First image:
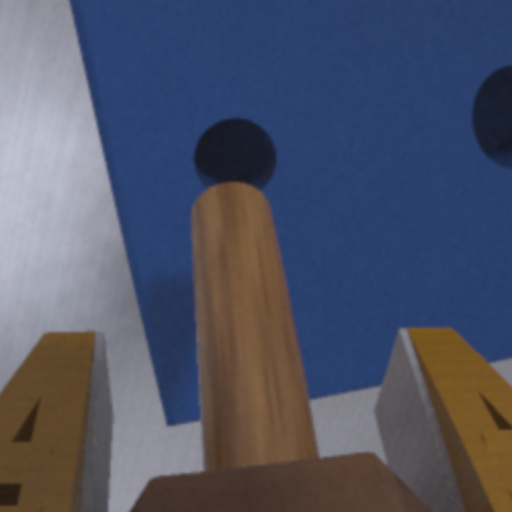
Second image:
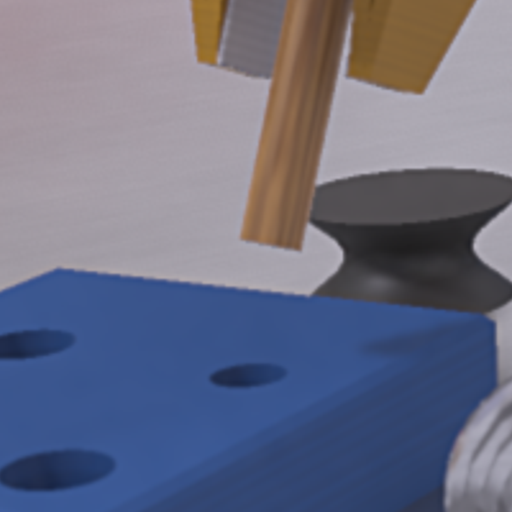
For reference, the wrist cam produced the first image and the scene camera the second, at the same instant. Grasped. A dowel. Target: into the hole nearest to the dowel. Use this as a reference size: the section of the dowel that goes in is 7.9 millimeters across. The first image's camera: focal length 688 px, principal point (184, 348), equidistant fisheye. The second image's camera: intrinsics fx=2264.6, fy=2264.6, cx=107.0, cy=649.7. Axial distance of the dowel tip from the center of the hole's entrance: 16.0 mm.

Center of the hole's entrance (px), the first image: (235, 159)
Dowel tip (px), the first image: (231, 216)
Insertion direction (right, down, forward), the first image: [-0.02, -0.39, 0.92]
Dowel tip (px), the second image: (270, 245)
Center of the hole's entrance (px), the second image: (248, 375)
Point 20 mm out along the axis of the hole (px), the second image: (236, 218)
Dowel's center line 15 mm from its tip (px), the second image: (295, 122)
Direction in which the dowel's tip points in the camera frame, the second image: [-0.19, 0.97, 0.17]
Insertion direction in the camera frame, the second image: [0.10, 0.91, 0.40]
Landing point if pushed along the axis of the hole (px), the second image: (279, 370)
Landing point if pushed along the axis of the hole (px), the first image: (219, 188)
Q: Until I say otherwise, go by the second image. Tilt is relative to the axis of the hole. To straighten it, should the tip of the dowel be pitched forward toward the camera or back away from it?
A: The tip should be pitched back away from the camera.
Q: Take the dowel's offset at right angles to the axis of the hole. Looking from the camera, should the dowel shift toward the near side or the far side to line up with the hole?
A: Near side
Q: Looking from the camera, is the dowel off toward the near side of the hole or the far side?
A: Far side
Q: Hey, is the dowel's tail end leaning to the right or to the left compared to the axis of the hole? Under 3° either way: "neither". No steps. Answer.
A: Right
